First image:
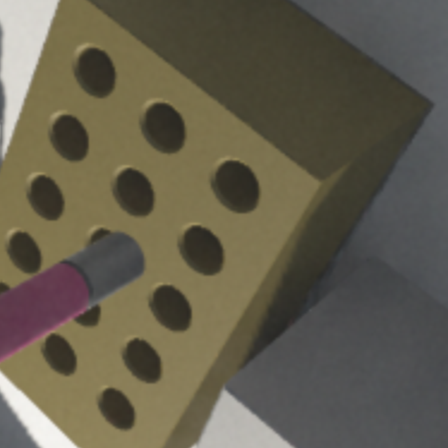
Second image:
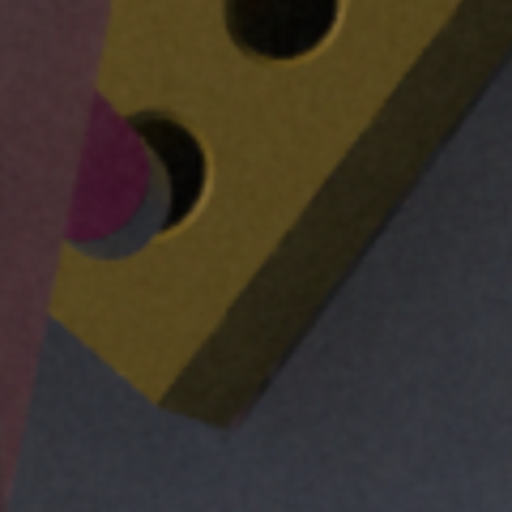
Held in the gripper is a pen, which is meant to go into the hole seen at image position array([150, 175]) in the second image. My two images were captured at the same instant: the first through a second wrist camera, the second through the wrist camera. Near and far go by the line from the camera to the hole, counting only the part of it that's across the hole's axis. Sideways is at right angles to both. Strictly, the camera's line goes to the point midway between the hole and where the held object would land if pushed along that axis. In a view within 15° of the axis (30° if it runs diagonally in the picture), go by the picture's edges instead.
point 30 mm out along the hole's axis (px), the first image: (124, 259)
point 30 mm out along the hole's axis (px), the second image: (80, 126)
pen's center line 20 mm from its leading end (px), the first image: (37, 306)
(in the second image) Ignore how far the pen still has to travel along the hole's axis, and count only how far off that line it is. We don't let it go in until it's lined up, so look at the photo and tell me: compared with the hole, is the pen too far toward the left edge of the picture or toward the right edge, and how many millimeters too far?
Toward the right edge, 4.0 mm
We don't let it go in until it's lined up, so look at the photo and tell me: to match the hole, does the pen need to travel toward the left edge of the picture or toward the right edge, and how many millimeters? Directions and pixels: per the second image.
Toward the left edge, 4.0 mm
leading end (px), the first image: (128, 253)
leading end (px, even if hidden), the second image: (115, 201)
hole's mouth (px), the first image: (235, 185)
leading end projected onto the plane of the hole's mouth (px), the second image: (193, 250)
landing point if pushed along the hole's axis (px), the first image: (259, 166)
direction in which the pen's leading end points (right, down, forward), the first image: [0.72, -0.33, 0.61]
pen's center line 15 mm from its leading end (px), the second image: (85, 173)
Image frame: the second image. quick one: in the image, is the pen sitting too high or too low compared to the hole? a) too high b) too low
b
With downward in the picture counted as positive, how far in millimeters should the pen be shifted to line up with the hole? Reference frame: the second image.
-5.6 mm
